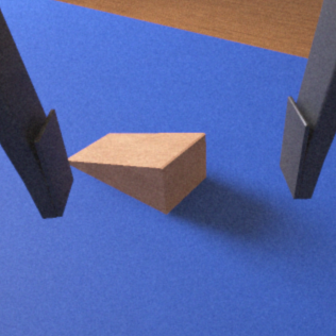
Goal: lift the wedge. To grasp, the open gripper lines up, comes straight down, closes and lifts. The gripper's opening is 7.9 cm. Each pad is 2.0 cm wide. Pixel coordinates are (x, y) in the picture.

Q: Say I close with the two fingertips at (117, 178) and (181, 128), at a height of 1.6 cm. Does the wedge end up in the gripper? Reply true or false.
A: true
